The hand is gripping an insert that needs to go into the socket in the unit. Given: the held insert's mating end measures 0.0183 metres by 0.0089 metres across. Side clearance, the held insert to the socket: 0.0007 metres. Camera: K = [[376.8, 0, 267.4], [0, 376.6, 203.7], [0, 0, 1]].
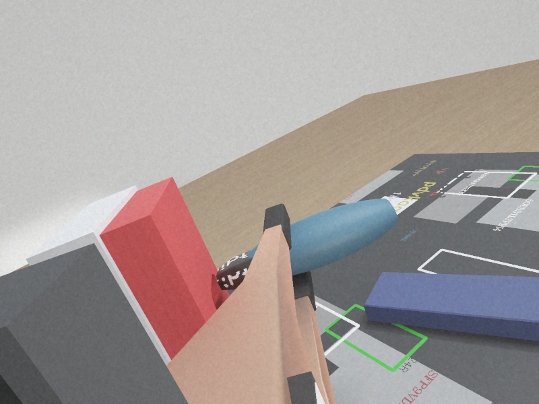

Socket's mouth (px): (217, 295)
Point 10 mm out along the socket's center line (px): (243, 284)
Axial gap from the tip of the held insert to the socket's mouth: 2.2 mm
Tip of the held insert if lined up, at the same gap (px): (223, 292)
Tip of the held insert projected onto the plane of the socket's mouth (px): (214, 281)
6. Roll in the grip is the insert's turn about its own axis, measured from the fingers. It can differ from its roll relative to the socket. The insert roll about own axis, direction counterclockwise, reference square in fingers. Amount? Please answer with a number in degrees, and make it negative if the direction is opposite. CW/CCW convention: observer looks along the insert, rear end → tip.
-9
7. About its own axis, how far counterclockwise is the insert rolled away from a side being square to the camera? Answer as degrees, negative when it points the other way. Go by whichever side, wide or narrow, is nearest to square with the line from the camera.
17
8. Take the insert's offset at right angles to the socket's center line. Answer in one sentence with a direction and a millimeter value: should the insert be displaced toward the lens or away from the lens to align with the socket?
It should be displaced 3.0 mm toward the lens.
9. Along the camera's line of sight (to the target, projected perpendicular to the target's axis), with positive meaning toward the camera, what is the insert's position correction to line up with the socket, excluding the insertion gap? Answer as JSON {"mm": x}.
{"mm": 3.0}
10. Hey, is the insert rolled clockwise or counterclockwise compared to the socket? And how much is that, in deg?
Clockwise, 9°
